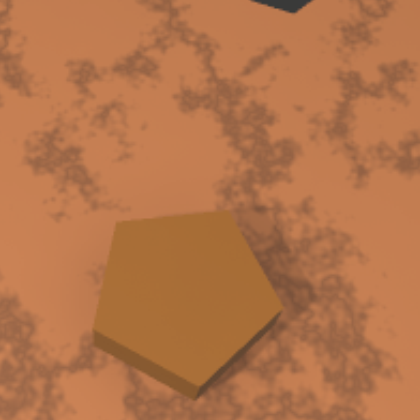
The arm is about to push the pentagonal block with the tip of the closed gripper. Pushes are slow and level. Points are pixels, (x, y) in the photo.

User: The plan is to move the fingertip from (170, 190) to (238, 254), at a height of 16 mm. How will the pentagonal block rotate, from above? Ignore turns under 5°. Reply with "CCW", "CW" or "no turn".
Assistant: CW
